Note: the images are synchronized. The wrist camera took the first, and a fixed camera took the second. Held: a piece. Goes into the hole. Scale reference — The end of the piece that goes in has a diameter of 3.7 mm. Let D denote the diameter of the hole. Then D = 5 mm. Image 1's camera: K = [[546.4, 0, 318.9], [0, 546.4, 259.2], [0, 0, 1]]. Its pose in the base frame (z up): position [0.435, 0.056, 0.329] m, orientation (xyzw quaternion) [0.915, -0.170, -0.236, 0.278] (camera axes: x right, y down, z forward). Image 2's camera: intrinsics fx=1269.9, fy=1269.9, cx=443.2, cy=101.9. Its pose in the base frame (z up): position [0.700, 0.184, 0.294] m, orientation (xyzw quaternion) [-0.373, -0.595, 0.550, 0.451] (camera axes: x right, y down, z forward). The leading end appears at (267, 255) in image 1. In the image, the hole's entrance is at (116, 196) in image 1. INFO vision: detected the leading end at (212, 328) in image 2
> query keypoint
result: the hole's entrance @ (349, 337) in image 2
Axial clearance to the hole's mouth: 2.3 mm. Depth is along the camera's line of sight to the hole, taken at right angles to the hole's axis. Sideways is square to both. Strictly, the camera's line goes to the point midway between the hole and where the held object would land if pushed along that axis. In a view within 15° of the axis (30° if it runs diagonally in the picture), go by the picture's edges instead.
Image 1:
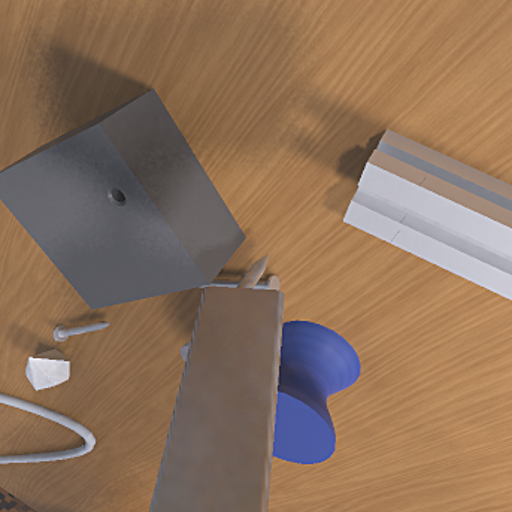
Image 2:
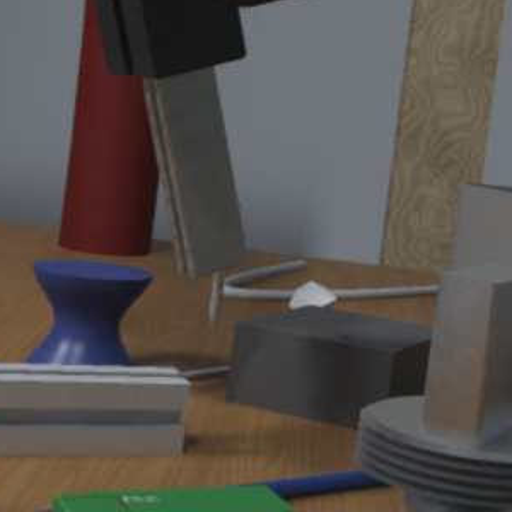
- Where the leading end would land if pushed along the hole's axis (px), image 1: (270, 250)
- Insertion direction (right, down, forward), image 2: [-0.13, 0.99, -0.01]
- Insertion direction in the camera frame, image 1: [0.34, -0.59, 0.73]
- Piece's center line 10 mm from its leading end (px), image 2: (216, 297)
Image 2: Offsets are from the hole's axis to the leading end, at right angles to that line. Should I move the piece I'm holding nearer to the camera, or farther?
I should move it farther.
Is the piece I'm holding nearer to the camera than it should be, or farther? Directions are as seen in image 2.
It's nearer than it should be.
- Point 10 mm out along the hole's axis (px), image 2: (353, 307)
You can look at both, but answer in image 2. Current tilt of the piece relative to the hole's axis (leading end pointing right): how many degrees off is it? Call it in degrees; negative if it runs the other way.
0
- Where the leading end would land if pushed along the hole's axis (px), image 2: (211, 336)
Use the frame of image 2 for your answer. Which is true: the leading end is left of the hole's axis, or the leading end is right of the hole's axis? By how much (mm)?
44.2 mm left
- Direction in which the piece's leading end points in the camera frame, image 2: [-0.12, 0.99, -0.02]
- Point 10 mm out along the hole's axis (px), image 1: (95, 214)
